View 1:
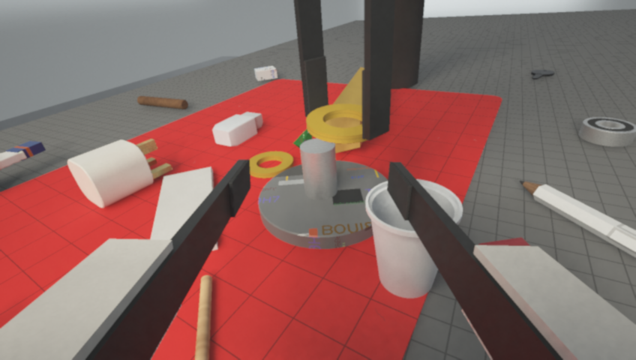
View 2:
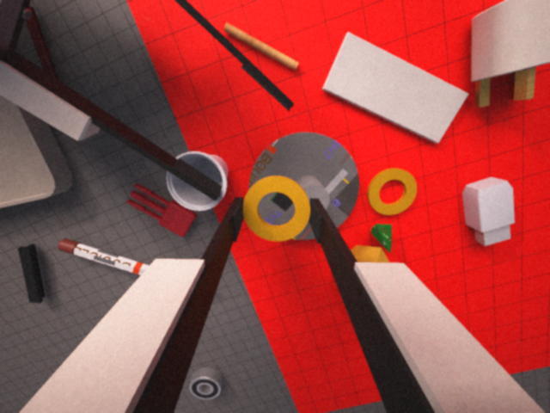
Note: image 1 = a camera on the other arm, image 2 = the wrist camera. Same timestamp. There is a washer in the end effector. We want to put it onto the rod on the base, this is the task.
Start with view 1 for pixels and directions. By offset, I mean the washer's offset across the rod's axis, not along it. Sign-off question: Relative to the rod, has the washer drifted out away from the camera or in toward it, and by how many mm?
In toward the camera, 18.2 mm
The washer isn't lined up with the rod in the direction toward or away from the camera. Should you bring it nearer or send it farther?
Farther
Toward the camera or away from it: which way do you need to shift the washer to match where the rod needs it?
Away
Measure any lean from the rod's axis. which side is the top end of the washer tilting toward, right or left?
right
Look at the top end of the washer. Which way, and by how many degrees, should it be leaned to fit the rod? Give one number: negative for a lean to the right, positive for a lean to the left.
+3°
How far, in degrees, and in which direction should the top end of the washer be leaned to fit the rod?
3° to the left
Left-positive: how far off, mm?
-14.6 mm
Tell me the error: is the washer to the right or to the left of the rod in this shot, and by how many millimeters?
To the right, 14.6 millimeters
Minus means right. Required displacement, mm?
14.6 mm
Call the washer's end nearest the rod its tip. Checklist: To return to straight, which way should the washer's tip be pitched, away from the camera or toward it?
The tip should be pitched 4° toward the camera.
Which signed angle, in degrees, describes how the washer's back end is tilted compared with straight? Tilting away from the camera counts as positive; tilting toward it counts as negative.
-4°
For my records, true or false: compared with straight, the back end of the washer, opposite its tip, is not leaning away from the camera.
True
